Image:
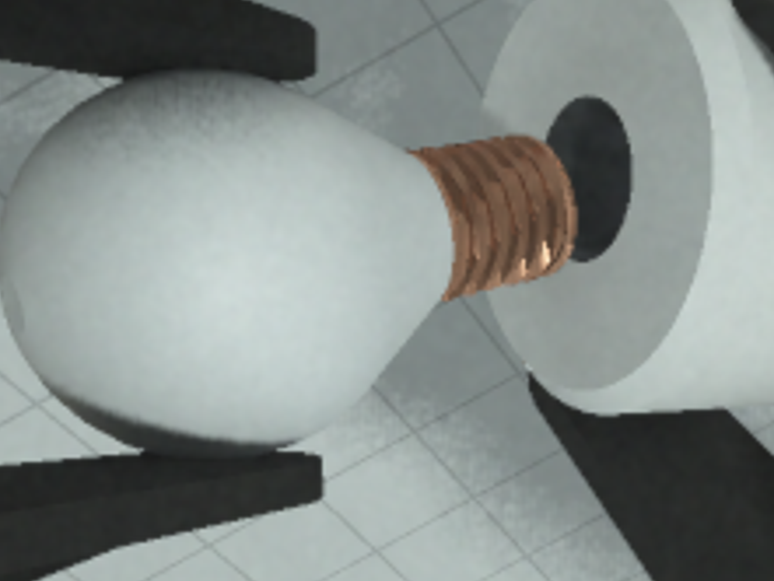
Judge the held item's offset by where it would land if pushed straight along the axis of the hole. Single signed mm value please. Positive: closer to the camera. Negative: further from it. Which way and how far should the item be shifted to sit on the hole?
4

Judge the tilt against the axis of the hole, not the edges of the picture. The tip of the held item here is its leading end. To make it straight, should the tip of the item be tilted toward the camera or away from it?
The tip should be tilted 4° toward the camera.

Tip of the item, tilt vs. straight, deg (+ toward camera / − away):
-4°

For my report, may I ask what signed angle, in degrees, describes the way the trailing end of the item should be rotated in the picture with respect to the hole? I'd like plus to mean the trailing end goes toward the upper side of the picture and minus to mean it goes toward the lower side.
+11°

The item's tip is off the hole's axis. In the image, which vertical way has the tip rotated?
Up

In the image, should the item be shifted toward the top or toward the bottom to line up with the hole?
Toward the top

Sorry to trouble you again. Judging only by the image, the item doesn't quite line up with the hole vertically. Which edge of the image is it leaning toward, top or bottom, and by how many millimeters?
Bottom, 3 mm

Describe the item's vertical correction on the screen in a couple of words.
Move it up
